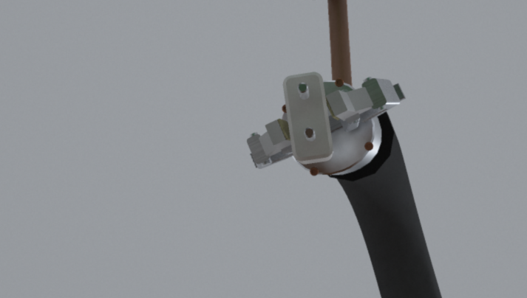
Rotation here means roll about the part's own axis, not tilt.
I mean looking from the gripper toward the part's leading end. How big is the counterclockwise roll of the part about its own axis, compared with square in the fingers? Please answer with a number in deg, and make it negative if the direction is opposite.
16
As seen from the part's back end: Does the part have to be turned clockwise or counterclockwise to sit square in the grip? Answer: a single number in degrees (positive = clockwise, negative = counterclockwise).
16
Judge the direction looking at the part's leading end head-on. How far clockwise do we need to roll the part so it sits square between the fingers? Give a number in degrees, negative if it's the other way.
-16
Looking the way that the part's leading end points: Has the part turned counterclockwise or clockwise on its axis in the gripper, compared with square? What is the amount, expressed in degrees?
Counterclockwise, 16 deg
